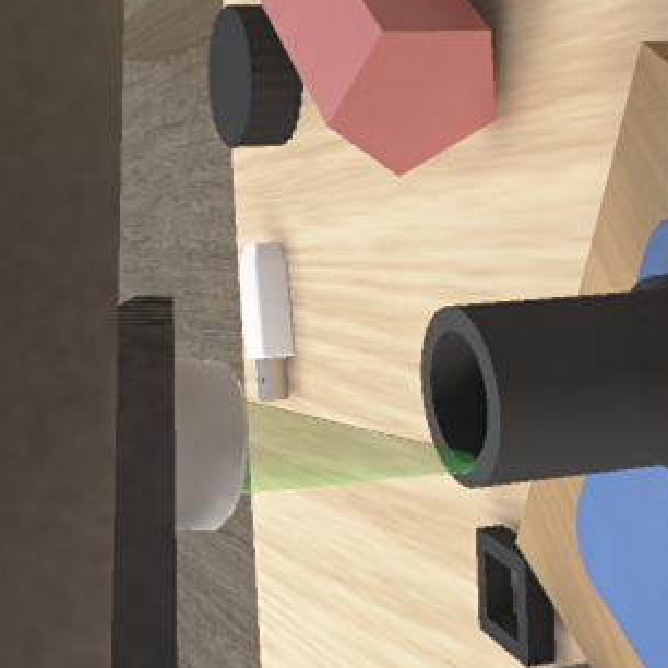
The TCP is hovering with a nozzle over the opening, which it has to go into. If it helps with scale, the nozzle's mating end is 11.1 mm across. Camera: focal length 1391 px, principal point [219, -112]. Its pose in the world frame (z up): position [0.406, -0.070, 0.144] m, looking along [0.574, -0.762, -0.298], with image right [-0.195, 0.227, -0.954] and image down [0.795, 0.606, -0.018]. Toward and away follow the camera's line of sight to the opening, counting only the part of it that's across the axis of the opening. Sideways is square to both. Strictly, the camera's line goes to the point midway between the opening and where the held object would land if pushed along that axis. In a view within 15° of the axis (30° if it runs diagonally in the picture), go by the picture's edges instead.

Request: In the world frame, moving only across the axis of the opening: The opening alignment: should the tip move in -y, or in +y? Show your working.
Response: Move down in the image ≈ -8.3 mm, along [0.50, 0.87, 0.00]
Move away from the camera ≈ 14.1 mm, along [0.87, -0.50, 0.00]
y: -8.3 × 0.87 + 14.1 × -0.5 = -14.3 mm
So: -y
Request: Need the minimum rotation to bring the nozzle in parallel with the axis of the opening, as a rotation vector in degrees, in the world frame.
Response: [-6, 8, 0]
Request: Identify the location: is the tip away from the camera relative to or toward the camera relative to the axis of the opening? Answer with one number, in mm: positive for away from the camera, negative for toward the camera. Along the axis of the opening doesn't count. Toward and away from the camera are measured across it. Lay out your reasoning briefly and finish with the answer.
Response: Tip at [470, 462], opening at [458, 395]
Gap along the axis ≈ 6.6 mm
Pushed straight in, it lands at [516, 456]
Its miss has a component of 47.8 px toward the camera
Scale that way ≈ 3.39 px/mm
Offset = 47.8 / 3.39 = 14.1 mm
So: -14.1
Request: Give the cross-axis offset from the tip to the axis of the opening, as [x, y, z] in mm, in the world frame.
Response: [8.1, -14.2, 0.0]
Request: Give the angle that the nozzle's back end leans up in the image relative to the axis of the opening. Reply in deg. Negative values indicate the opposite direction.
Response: 9
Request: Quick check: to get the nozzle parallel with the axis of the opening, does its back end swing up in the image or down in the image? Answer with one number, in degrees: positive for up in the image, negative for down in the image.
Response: -9
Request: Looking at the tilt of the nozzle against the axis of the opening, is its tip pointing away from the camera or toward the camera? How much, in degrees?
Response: Away, 4 deg
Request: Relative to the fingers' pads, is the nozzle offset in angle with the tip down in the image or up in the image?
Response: Down
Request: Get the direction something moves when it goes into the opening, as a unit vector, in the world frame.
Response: [0.00, 0.00, -1.00]
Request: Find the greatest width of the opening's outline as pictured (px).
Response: 133 px
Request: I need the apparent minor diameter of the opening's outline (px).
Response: 55 px
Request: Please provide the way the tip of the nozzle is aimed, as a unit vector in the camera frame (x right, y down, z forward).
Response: [0.94, 0.18, 0.29]
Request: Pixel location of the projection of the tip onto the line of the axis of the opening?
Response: [414, 399]
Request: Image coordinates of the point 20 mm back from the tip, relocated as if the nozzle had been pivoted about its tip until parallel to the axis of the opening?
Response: [322, 479]
